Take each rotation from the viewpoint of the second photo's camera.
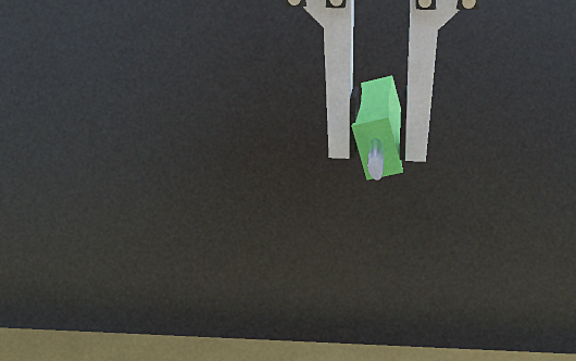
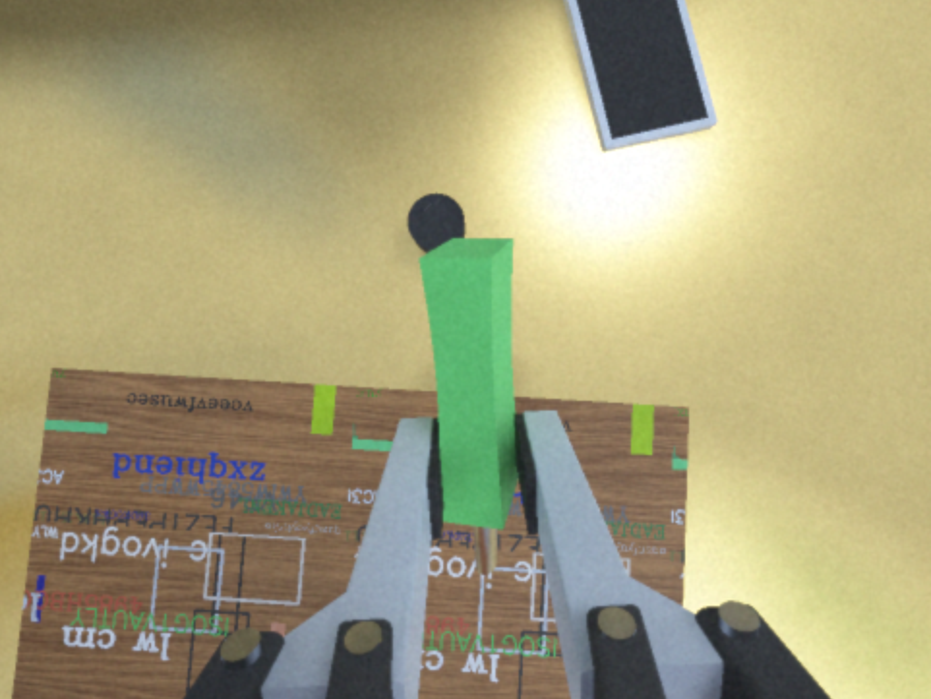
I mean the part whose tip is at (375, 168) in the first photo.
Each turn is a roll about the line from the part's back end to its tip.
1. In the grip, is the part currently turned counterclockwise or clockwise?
clockwise

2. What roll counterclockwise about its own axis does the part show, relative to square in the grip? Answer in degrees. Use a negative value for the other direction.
-16
